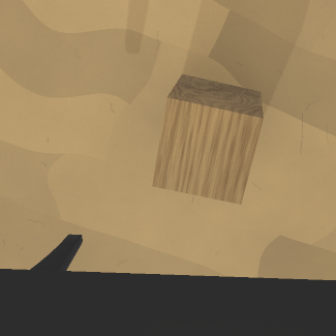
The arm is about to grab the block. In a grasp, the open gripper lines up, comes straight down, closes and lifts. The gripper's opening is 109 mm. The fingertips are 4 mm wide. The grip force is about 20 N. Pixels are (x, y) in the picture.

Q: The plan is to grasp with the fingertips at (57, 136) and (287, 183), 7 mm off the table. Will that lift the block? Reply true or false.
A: false
